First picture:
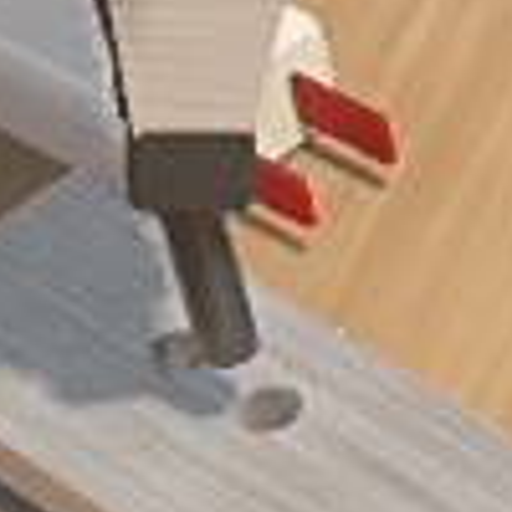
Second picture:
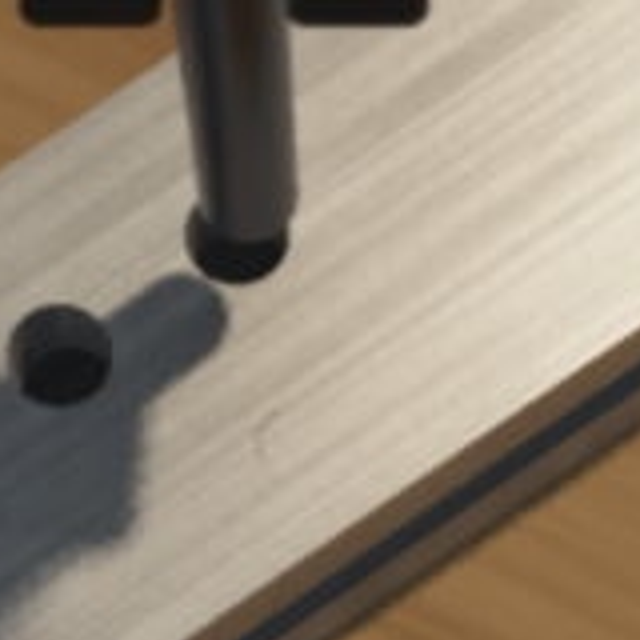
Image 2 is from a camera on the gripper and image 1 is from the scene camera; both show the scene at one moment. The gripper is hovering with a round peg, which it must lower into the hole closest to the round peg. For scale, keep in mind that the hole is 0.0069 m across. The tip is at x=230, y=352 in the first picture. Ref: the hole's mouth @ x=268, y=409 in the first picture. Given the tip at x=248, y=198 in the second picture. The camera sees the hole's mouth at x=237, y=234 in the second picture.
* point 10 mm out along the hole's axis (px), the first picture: x=247, y=335
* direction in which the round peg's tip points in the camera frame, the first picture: [0.08, 0.66, 0.75]
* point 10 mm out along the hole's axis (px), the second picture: x=229, y=161
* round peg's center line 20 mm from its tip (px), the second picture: x=232, y=27
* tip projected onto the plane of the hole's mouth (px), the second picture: x=255, y=264
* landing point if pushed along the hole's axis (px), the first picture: x=250, y=420

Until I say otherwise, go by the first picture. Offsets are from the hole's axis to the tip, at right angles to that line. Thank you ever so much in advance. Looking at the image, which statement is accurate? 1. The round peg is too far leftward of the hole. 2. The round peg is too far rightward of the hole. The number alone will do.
1

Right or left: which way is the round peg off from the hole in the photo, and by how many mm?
Left, 2 mm

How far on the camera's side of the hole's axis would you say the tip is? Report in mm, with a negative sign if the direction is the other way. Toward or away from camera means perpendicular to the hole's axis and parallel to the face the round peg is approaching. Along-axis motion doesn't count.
1

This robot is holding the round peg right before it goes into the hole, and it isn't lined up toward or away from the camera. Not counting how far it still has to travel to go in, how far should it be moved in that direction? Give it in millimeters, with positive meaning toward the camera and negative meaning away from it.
-1 mm

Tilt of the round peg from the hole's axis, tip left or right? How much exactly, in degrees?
0°
